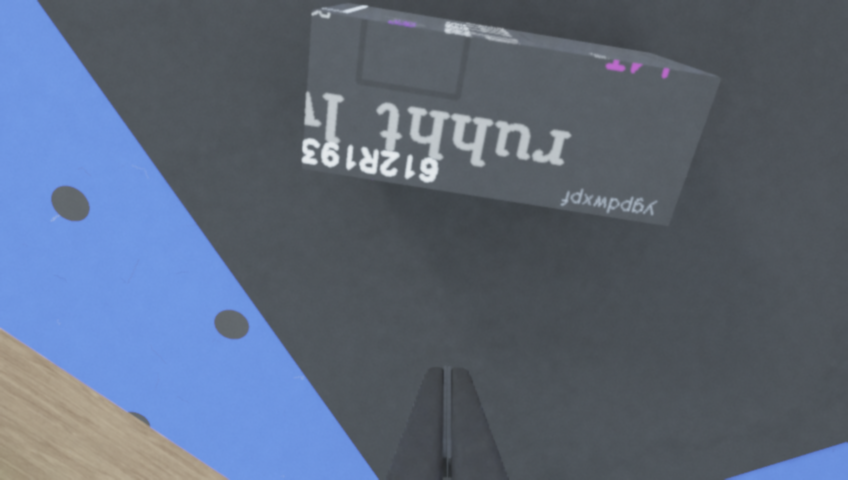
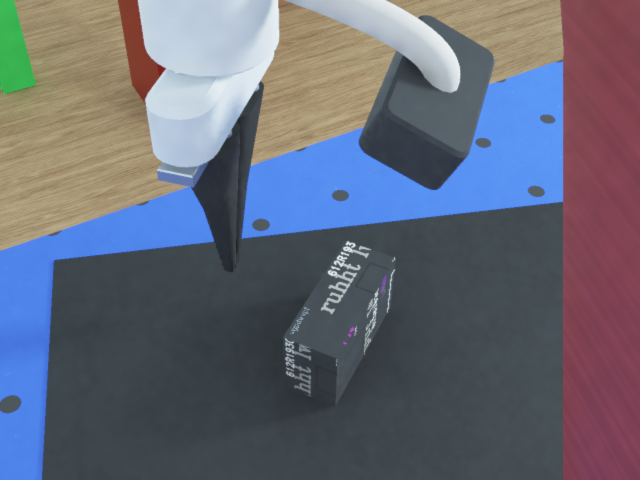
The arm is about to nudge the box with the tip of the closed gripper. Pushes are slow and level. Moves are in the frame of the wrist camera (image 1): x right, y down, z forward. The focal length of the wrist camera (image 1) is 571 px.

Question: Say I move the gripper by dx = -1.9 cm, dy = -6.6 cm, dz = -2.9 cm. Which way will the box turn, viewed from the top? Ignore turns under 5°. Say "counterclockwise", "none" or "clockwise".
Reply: clockwise

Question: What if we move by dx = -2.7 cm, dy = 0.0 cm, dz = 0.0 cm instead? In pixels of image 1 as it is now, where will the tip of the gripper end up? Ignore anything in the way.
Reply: (333, 374)

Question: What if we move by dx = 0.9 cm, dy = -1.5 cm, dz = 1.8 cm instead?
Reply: (477, 303)
